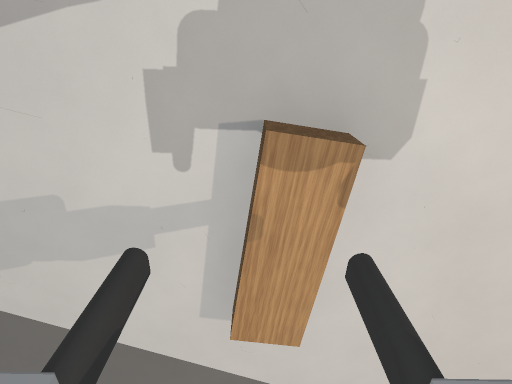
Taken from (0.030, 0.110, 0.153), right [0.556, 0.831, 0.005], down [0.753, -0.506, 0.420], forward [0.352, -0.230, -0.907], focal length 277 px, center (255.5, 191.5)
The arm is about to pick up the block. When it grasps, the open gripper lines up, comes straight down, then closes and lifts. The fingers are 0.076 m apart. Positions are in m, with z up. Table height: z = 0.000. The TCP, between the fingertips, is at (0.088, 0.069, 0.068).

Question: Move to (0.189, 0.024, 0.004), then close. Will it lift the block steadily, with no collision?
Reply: No

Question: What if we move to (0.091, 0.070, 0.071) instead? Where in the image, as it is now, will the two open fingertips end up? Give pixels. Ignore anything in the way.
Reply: (155, 272) and (355, 276)

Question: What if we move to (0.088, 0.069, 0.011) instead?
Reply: (183, 198) and (316, 202)
